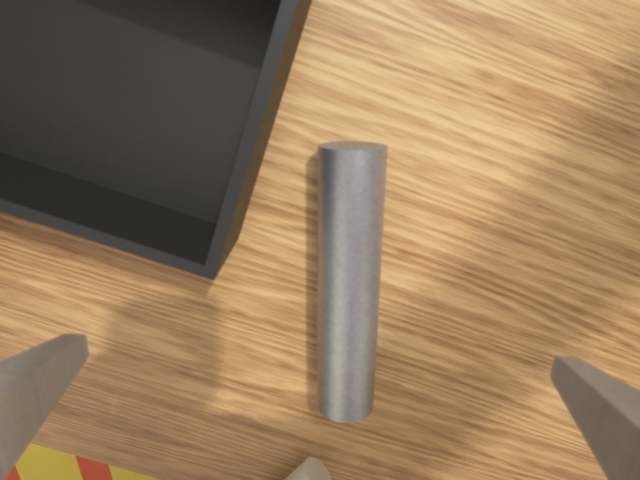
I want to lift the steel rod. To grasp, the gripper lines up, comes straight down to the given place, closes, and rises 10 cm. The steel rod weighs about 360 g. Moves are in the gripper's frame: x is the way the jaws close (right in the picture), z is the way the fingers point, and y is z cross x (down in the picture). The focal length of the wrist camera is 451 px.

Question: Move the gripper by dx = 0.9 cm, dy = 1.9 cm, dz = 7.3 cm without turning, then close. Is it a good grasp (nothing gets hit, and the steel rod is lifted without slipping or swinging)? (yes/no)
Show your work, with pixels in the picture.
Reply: Open fingertips: (212, 283) and (476, 295)
Their height above the table: 1.1 cm
Way in: clear.
The fingers overlap it by 1.3 cm from their tips.
Width at the pads: 2.3 cm
Once gripped, the pads press on it head-on.
Weight: about 360 g
Center of mass: (348, 287), 0.2 cm horizontally from the middle of where it's gripped
The pads can hold that.
Answer: yes

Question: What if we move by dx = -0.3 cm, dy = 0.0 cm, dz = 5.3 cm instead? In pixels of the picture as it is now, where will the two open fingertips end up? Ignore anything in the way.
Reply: (161, 255) and (469, 268)

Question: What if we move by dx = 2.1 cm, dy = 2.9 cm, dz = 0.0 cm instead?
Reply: (189, 452) and (614, 472)

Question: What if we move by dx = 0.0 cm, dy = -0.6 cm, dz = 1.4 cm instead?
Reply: (114, 291) and (529, 309)

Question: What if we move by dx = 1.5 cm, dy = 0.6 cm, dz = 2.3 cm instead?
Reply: (187, 319) and (563, 336)
